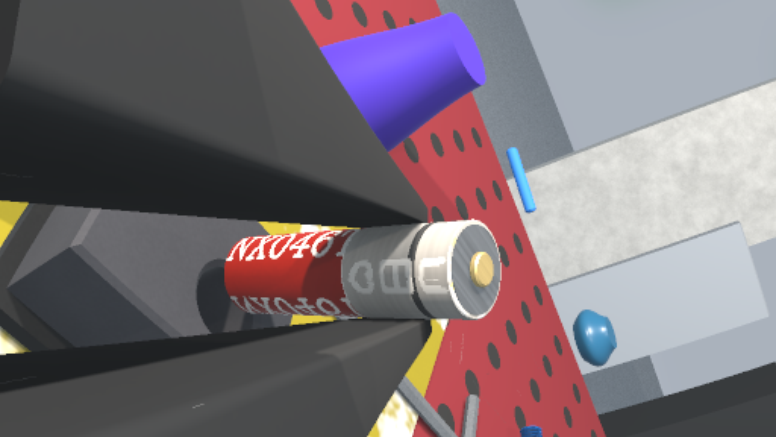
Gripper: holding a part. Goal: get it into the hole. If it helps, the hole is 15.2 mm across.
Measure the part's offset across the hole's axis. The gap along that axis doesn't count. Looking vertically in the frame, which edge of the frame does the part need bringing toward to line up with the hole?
The bottom edge
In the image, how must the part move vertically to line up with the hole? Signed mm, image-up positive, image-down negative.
-3.4 mm
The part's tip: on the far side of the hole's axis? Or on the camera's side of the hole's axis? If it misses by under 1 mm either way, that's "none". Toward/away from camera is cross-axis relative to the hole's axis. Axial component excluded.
far side
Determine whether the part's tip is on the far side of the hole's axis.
yes
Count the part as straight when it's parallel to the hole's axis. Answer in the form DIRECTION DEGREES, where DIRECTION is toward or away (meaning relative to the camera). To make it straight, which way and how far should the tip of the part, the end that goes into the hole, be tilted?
toward 14
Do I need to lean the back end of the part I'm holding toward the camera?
No.
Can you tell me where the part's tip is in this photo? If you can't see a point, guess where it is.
[252, 274]
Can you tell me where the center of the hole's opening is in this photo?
[230, 303]
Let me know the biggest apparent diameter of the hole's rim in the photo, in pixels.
81
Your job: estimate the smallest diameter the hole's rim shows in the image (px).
52
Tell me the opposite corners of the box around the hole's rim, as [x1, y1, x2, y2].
[200, 264, 257, 343]
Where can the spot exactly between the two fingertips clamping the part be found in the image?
[406, 271]
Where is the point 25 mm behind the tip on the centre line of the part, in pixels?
[348, 273]
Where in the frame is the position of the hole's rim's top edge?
[215, 265]
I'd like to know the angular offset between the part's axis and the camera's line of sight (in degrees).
39
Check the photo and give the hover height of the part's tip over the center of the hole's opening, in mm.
4.7
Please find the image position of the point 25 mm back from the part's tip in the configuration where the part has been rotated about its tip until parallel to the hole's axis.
[358, 231]
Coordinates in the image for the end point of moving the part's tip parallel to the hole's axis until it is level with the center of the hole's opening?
[235, 282]
